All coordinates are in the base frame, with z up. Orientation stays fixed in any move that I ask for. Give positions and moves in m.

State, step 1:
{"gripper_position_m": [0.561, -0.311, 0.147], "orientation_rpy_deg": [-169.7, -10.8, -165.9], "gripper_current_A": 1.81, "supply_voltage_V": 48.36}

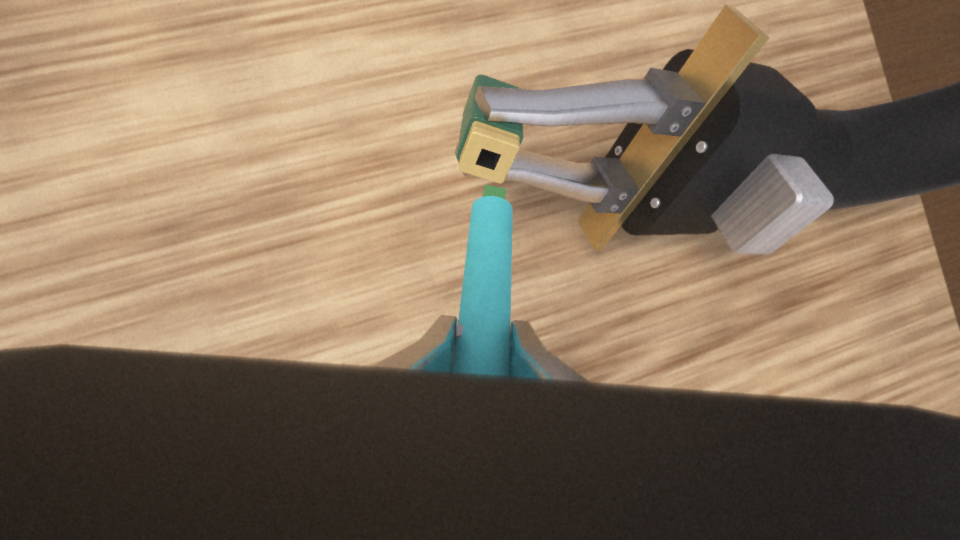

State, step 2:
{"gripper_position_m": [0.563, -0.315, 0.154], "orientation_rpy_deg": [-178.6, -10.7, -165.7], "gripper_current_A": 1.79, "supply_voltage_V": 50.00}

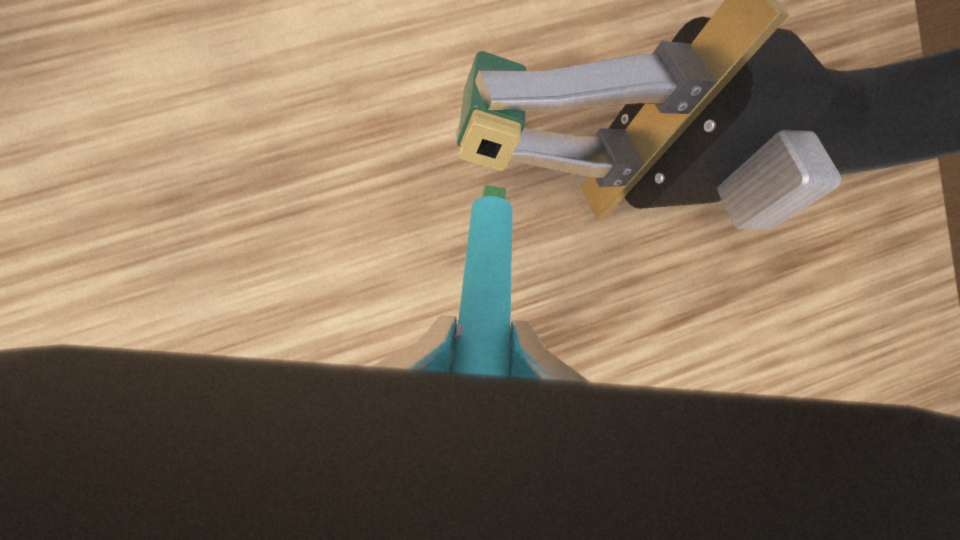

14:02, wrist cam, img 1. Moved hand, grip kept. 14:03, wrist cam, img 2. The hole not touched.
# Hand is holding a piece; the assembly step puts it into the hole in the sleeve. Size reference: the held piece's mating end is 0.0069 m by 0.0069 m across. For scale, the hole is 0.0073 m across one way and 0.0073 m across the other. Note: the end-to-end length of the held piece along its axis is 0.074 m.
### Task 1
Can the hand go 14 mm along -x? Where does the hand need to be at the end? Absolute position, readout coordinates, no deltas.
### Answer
[0.549, -0.315, 0.154]
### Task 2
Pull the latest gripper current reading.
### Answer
1.79 A
